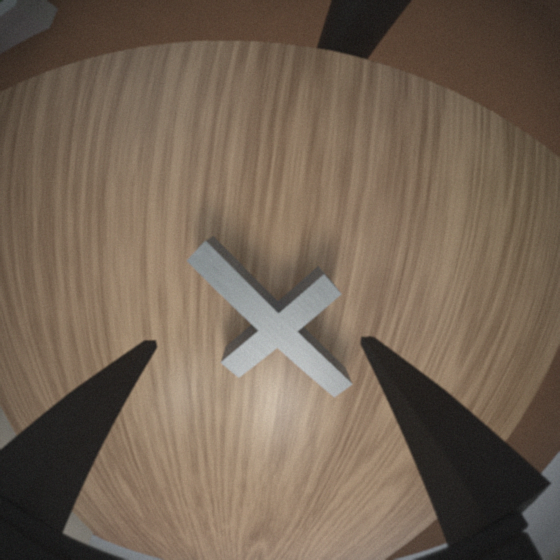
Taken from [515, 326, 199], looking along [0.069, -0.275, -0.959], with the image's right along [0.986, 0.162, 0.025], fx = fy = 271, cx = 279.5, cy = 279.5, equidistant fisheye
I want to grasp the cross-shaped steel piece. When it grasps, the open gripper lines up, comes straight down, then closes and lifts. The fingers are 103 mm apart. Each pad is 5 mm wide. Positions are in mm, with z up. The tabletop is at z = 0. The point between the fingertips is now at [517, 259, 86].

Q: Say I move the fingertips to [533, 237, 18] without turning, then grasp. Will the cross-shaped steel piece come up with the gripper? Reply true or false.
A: true

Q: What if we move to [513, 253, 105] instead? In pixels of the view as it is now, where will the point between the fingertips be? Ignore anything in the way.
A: [242, 377]

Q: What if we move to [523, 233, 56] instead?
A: [262, 357]

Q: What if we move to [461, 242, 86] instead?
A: [147, 353]

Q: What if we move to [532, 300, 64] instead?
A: [297, 258]
